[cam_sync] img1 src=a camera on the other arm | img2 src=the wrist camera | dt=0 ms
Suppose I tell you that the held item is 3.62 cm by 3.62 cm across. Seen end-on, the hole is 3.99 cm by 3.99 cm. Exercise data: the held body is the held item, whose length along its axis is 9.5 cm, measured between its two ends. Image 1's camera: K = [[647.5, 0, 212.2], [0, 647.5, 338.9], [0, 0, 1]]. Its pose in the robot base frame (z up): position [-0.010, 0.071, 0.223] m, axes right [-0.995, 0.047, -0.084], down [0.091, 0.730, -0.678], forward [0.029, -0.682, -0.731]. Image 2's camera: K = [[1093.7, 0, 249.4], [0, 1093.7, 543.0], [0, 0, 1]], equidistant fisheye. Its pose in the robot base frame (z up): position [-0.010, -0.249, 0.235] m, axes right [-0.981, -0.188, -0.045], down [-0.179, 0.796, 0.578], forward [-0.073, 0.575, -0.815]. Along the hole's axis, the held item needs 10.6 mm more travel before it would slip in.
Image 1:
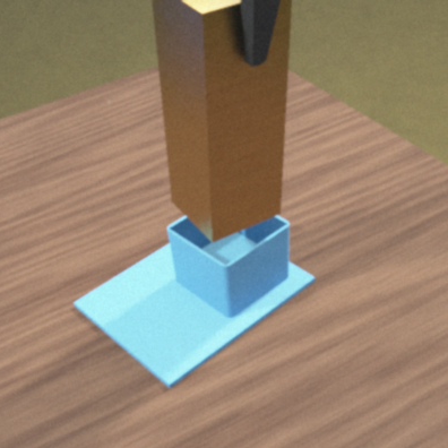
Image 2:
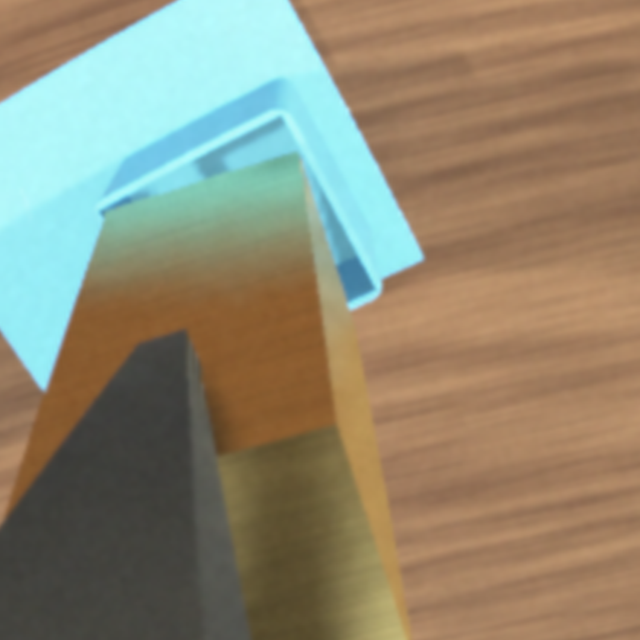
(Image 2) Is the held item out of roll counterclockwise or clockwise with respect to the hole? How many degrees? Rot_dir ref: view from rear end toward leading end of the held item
clockwise, 10°
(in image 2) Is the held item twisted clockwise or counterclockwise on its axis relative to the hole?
clockwise
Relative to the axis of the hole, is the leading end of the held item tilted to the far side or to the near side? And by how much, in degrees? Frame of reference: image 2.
near side, 1°
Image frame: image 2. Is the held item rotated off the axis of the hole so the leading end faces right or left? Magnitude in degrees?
left, 3°
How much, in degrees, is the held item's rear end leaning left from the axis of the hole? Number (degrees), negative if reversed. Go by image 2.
-3
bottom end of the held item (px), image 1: (225, 207)
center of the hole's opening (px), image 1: (227, 226)
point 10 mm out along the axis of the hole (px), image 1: (226, 208)
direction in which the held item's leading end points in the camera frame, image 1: [0.03, 0.67, 0.74]
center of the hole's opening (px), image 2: (238, 248)
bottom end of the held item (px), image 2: (233, 268)
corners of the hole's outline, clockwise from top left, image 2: (97, 210), (281, 113), (377, 290), (200, 372)
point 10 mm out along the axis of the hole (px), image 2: (235, 267)
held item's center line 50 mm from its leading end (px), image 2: (228, 400)
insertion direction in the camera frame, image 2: [0.05, -0.58, 0.81]
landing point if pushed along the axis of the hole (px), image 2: (236, 249)
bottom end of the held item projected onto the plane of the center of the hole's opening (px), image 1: (226, 226)
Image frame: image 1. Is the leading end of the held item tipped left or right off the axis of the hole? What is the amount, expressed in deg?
left, 3°
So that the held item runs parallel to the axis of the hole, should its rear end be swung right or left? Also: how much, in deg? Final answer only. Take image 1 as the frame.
left, 3°
